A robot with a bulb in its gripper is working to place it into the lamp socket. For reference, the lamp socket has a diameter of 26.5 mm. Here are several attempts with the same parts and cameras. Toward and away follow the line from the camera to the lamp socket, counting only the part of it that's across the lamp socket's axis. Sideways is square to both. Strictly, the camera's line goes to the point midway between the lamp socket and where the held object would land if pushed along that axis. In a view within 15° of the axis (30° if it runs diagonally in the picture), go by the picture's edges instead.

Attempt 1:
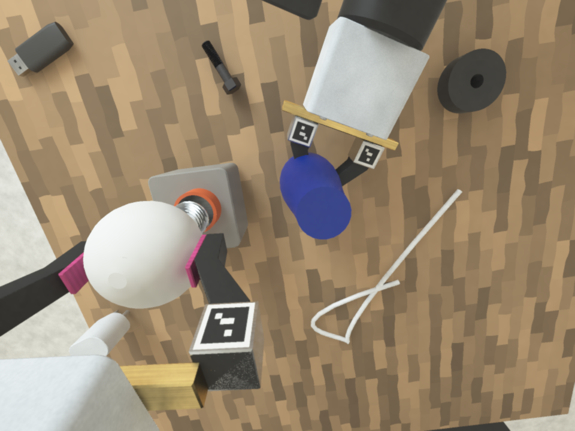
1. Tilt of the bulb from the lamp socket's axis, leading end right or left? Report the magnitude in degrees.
0 deg

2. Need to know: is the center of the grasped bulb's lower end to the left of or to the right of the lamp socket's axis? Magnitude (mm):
Left, 0.9 mm

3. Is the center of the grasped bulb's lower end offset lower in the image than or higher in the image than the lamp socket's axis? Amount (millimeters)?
Lower, 2.2 mm

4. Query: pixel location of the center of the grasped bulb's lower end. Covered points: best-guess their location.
(191, 218)

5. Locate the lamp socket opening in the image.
(195, 213)

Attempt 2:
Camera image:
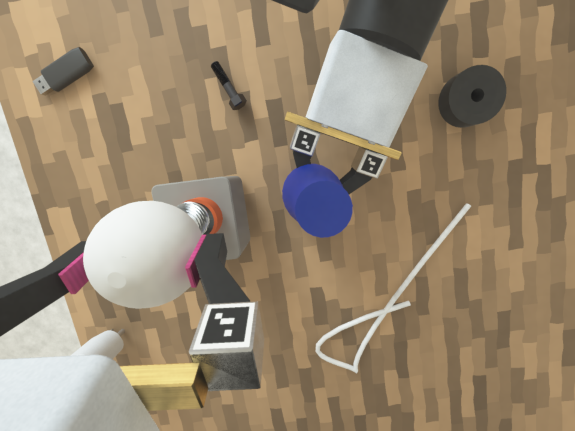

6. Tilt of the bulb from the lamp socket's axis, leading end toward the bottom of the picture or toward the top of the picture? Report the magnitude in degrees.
Up, 7 deg

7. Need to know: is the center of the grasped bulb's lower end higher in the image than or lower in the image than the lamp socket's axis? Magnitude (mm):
Higher, 2.4 mm

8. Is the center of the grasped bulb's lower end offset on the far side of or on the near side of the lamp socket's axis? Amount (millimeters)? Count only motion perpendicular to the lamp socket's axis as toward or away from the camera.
Far side, 0.7 mm

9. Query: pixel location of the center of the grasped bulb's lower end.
(192, 218)

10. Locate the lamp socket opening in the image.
(195, 220)

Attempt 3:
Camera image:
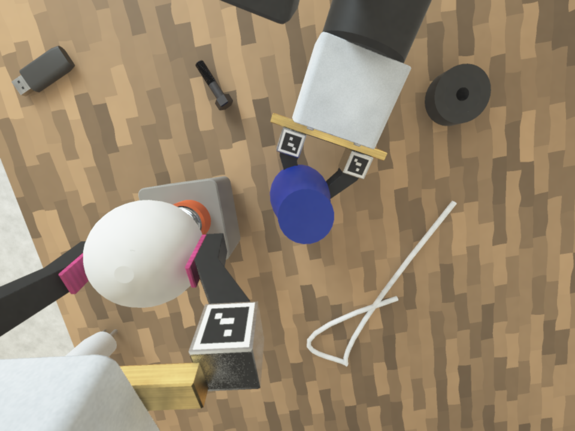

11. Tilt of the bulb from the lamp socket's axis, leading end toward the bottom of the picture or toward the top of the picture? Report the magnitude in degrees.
Up, 4 deg

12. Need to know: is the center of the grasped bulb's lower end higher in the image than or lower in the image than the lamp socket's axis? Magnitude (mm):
Higher, 0.1 mm

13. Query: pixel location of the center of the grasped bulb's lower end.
(182, 224)

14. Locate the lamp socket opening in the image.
(183, 224)
